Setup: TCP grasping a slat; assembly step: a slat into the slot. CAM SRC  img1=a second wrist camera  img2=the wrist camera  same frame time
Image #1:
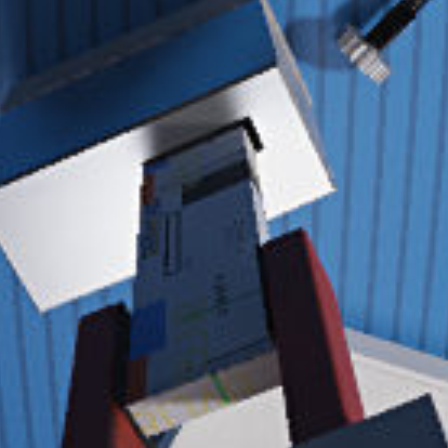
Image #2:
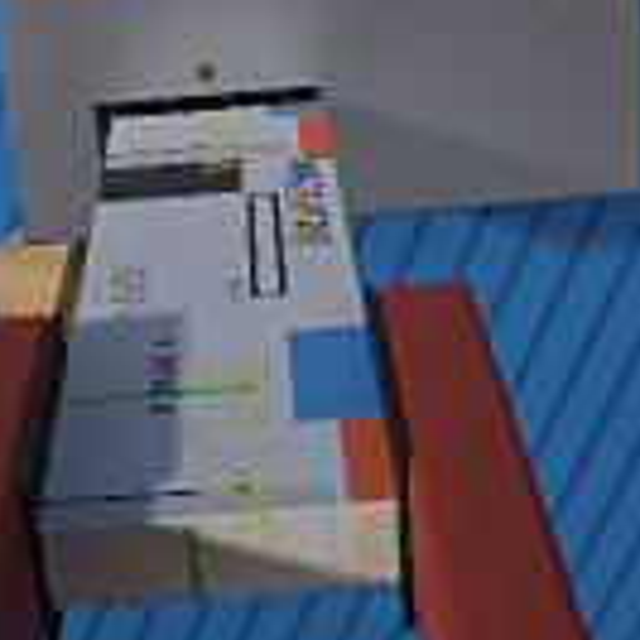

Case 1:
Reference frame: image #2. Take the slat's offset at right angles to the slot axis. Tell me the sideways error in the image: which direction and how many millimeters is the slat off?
Right, 1.1 mm
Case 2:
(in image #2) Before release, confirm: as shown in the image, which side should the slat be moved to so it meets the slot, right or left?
Left
